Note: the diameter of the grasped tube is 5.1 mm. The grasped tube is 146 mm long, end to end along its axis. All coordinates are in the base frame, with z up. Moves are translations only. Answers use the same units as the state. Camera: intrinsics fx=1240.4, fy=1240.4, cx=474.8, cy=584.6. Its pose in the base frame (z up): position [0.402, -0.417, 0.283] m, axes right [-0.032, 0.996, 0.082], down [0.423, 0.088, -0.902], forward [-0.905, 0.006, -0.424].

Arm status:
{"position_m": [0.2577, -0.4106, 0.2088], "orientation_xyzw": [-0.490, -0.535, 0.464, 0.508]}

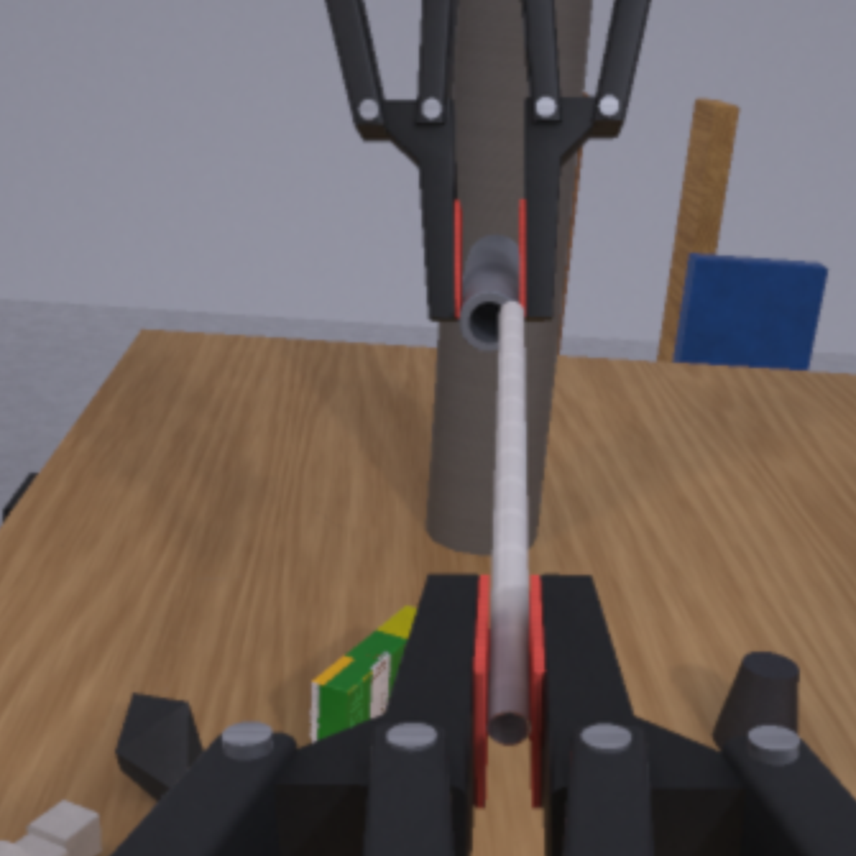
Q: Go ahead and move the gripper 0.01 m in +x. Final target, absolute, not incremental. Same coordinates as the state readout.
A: [0.2677, -0.4106, 0.2088]
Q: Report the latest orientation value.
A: [-0.490, -0.535, 0.464, 0.508]
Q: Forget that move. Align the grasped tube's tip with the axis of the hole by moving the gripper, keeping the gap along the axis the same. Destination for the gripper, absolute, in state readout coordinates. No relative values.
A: [0.2581, -0.4153, 0.2015]
